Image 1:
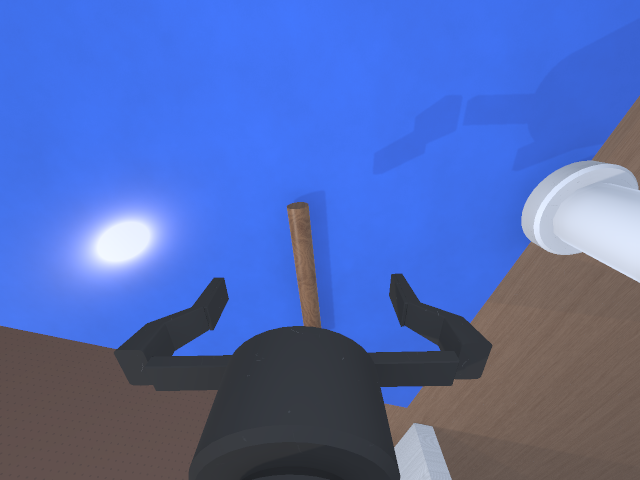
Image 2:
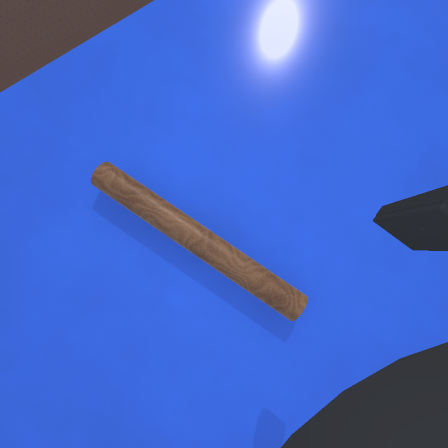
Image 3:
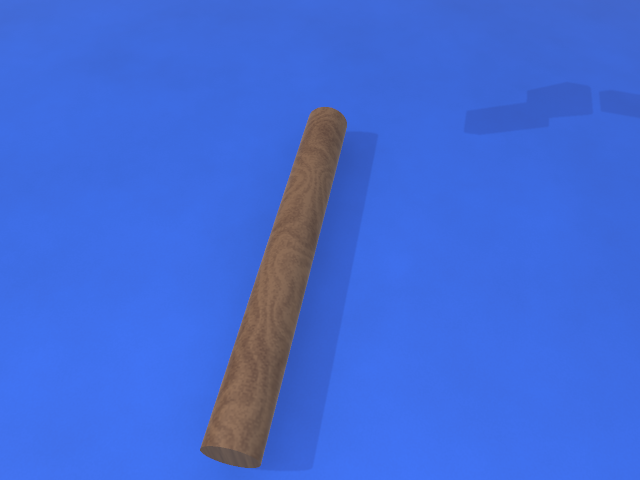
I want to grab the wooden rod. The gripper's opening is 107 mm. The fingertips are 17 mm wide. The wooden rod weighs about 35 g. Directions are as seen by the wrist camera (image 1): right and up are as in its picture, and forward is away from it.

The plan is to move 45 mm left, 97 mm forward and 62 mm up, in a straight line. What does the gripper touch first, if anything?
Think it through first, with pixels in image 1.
Path of the gripper's tip: (308, 286) to (268, 209)
Height above the table: 107 mm to -8 mm
After 117 mm, a finger hits the table at (324, 203).
Answer: The table
